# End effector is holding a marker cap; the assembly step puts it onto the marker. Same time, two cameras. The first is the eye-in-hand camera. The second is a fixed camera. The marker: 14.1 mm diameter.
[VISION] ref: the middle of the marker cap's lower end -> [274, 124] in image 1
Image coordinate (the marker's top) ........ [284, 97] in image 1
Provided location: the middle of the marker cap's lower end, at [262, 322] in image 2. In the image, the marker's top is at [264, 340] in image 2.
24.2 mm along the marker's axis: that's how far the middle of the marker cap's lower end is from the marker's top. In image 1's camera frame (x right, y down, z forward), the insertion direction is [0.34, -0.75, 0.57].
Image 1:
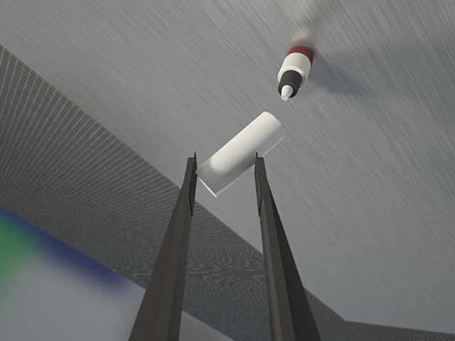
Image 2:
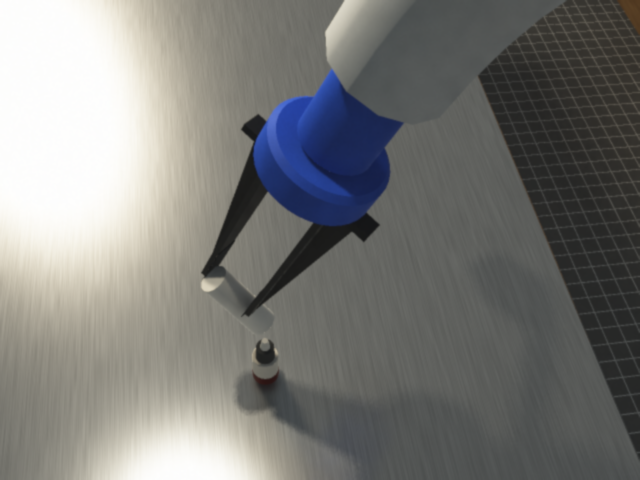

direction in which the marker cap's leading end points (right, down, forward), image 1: [0.74, -0.65, 0.14]
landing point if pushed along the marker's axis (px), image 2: [263, 341]
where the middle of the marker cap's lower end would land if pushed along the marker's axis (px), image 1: [283, 99]
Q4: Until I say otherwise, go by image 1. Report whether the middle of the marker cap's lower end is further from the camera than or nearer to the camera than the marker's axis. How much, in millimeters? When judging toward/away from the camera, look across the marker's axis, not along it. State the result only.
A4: 1 mm further
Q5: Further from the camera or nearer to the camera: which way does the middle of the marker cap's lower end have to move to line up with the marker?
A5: nearer
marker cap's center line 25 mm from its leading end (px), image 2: [240, 302]
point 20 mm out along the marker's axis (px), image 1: [276, 118]
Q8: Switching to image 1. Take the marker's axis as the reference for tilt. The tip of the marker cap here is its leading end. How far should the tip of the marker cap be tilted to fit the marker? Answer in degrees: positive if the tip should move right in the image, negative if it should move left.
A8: -26.7°
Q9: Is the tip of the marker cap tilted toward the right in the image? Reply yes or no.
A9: yes
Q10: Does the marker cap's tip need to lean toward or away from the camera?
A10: It needs to lean away from the camera.
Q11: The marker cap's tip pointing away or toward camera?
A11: toward
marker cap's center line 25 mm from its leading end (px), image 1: [242, 152]
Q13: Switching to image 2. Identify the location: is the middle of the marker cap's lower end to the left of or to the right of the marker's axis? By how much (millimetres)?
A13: 1 mm left
